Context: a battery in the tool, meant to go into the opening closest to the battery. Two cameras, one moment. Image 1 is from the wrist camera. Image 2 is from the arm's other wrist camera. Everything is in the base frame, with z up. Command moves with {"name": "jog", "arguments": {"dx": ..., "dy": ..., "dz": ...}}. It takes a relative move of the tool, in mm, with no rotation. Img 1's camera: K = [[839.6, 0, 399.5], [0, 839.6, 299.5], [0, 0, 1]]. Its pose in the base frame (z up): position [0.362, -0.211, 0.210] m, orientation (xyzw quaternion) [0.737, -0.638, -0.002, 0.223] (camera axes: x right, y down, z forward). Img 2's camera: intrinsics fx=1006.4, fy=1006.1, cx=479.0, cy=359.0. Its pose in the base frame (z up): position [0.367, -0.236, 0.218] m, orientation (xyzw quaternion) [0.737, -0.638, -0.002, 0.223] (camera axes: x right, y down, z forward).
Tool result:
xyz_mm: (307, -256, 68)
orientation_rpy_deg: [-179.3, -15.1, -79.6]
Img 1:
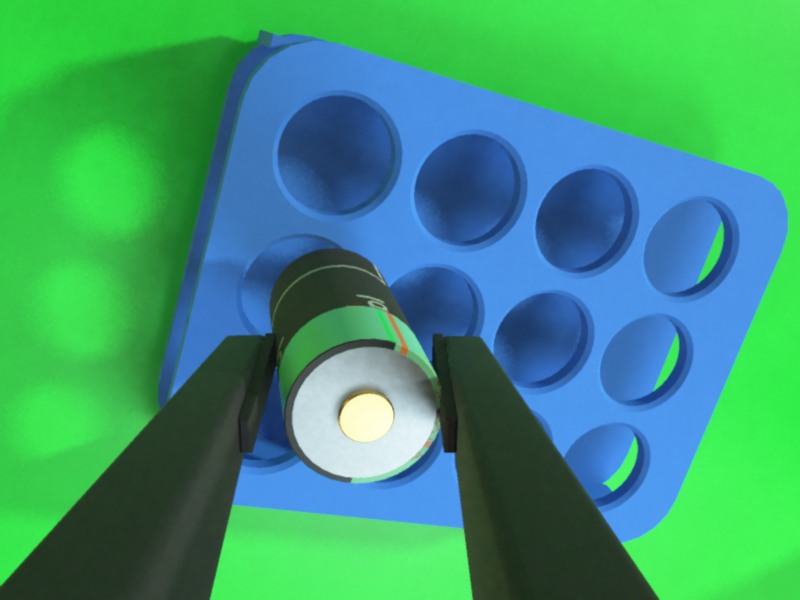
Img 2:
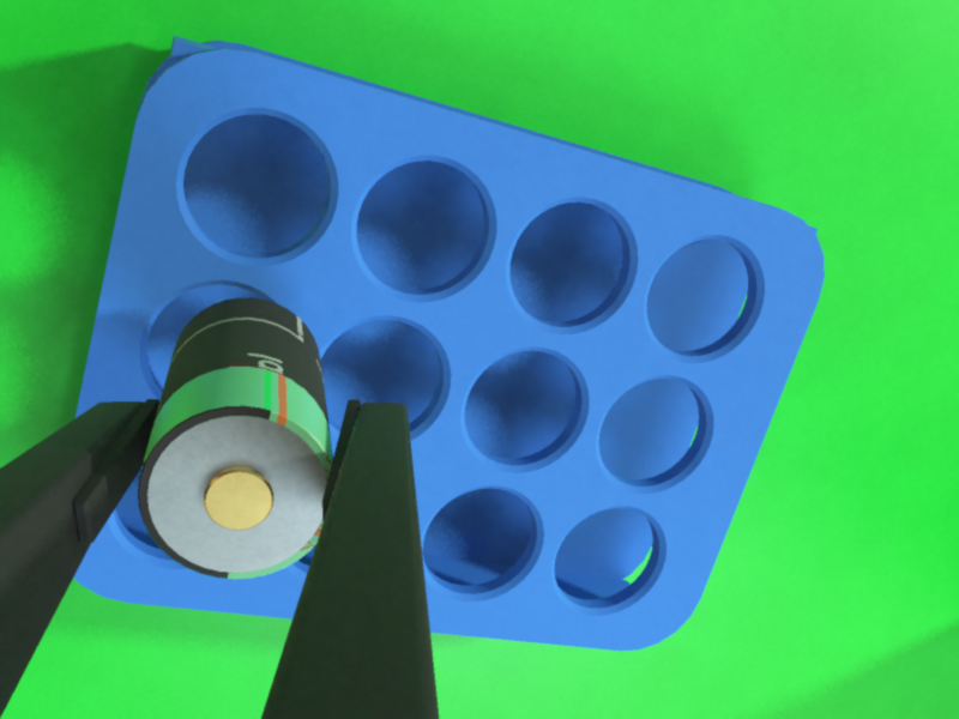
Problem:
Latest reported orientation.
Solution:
[-179.3, -15.1, -79.6]
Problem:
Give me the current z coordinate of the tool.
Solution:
68
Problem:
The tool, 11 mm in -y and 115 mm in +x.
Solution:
{"name": "jog", "arguments": {"dx": 115, "dy": -11, "dz": 0}}
